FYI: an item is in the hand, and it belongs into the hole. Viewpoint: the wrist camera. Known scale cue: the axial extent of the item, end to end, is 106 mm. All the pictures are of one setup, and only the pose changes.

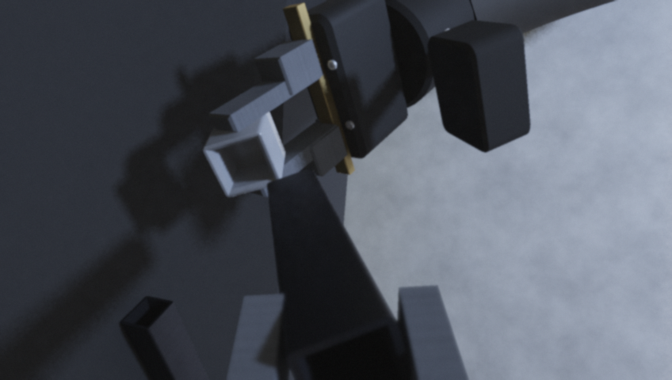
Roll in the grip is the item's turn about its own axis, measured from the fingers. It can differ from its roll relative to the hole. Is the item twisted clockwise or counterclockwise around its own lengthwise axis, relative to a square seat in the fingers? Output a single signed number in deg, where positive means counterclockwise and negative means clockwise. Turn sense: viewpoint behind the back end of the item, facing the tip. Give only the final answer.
14
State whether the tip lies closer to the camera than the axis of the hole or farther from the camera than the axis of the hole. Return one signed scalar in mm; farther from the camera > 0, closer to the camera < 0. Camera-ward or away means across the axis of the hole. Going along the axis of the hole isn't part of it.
1
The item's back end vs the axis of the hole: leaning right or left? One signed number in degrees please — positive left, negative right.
-5
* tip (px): [296, 197]

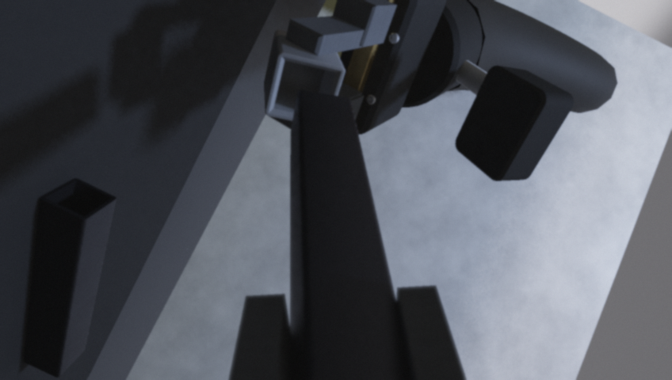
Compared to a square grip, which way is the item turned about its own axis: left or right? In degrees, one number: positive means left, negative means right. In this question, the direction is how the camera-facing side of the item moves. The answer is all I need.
-15
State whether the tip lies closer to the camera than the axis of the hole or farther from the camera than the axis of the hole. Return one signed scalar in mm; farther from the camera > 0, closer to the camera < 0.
6
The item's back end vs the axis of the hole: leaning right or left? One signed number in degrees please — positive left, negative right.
5
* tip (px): [319, 117]

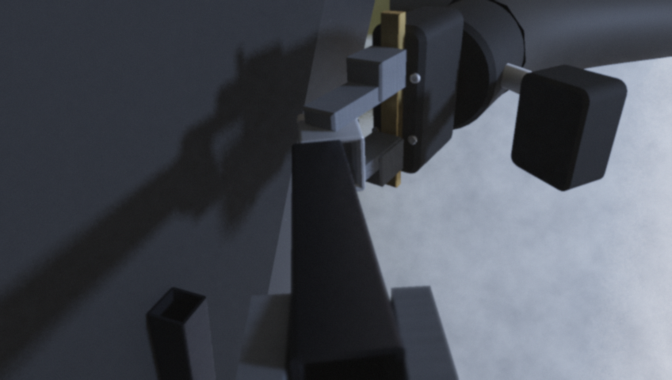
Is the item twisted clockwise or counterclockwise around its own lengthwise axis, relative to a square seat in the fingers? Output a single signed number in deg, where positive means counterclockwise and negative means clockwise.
0
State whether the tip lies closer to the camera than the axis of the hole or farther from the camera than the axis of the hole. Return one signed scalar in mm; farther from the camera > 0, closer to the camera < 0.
-4
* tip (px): [318, 164]

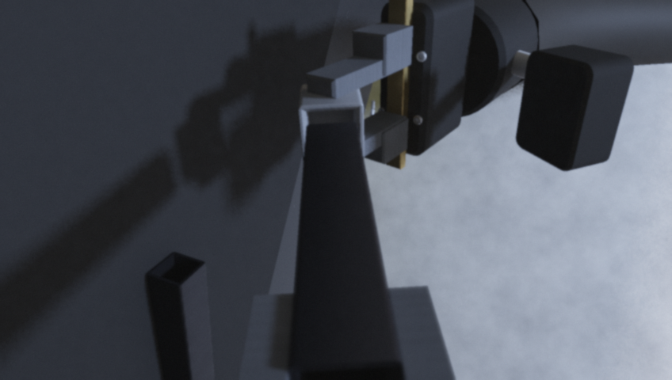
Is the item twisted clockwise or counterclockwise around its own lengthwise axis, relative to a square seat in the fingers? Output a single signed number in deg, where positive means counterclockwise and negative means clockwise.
0
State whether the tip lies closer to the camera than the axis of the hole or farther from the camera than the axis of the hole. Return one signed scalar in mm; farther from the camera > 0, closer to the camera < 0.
0
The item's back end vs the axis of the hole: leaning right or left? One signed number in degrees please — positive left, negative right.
0
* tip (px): [332, 146]

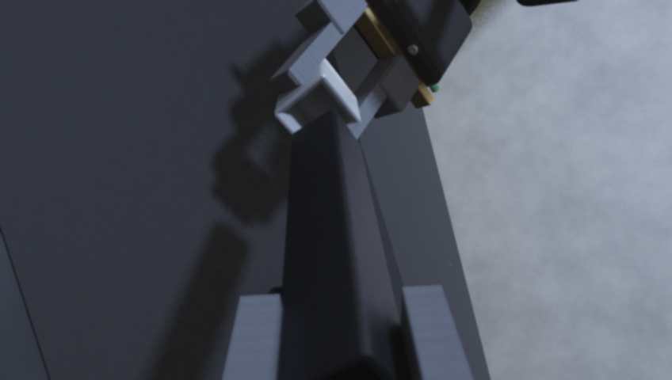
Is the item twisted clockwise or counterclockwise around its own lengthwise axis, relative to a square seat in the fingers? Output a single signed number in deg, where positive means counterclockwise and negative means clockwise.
30
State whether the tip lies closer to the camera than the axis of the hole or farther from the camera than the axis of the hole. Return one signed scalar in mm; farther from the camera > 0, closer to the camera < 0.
4
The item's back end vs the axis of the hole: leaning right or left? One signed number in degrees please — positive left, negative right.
-2
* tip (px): [326, 140]
